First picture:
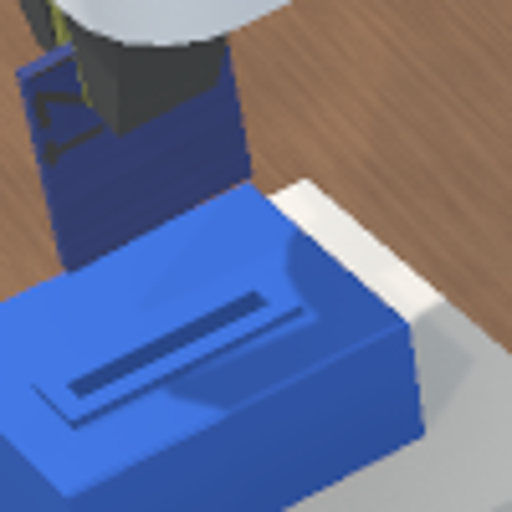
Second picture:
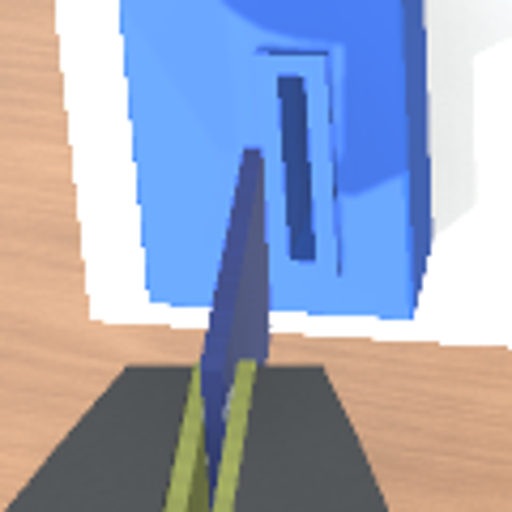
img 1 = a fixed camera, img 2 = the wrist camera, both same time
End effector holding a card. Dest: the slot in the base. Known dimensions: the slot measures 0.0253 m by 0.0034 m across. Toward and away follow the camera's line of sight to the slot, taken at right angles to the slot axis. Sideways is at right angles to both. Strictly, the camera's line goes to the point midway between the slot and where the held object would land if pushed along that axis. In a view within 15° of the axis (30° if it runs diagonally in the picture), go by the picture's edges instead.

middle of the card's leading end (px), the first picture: (157, 221)
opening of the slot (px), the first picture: (168, 343)
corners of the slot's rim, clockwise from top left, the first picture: (65, 384), (254, 289), (270, 303), (80, 399)
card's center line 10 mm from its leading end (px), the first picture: (145, 161)
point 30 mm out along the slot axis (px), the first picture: (132, 135)
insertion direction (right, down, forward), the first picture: [0.06, 0.82, 0.57]
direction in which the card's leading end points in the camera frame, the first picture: [0.05, 0.71, 0.70]
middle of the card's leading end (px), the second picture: (258, 239)
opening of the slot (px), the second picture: (297, 170)
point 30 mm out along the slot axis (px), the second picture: (229, 325)
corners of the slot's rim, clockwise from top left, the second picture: (276, 74), (305, 75), (316, 262), (289, 260)
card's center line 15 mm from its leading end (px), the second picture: (241, 337)
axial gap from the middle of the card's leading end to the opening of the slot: 17.0 mm
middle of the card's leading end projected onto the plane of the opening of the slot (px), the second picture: (293, 160)
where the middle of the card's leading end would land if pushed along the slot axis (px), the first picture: (177, 337)
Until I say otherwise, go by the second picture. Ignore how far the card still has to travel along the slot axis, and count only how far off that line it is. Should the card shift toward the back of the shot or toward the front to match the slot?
Toward the back
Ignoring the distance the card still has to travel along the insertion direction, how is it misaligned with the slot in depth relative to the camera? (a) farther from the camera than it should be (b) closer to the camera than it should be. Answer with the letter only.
b
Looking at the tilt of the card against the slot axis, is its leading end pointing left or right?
left
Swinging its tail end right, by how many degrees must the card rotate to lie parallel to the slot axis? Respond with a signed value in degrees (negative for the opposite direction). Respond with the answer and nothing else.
-9.6
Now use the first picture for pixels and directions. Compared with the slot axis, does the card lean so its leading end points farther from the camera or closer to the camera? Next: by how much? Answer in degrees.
farther, 9.6°
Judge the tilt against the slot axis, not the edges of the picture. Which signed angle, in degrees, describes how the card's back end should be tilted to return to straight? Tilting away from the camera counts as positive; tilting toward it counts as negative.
+9.6°
